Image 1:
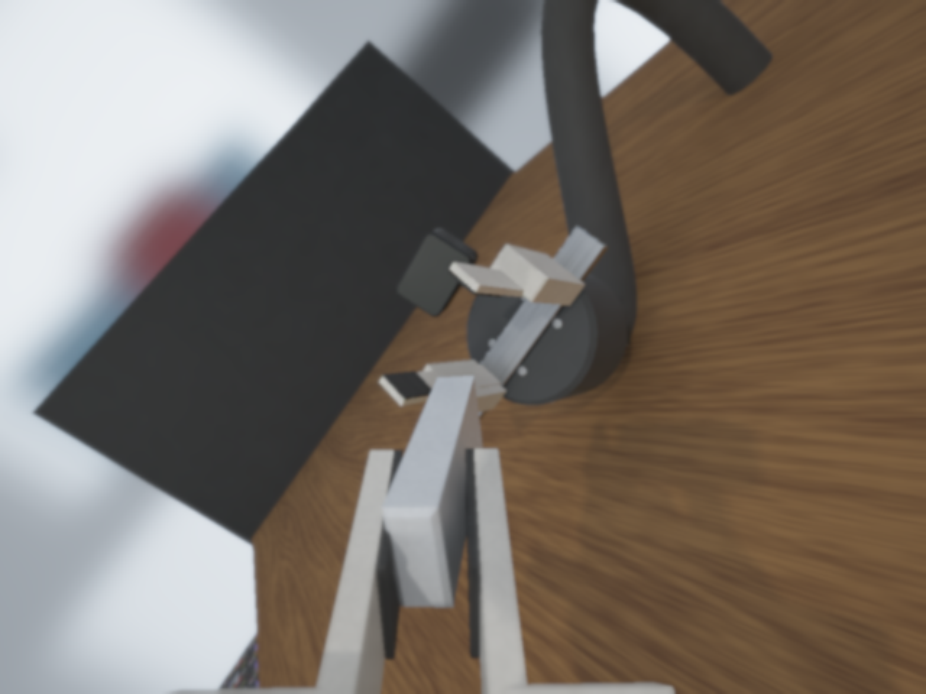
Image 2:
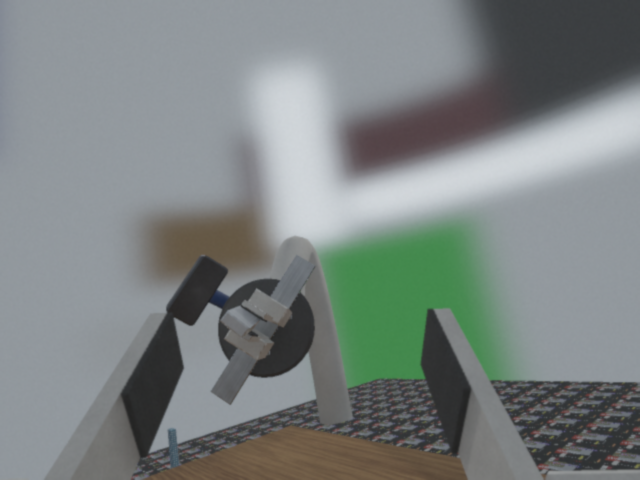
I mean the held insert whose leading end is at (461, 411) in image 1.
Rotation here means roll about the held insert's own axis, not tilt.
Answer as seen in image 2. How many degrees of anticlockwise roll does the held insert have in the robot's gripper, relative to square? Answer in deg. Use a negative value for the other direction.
-6

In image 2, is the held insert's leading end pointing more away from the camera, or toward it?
Toward

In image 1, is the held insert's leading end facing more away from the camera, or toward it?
Away

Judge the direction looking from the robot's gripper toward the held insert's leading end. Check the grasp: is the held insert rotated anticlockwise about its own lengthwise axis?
Yes

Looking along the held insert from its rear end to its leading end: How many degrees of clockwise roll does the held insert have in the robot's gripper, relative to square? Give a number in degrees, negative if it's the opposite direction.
-6

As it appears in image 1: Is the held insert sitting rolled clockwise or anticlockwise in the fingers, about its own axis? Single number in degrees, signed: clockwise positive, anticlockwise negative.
-6
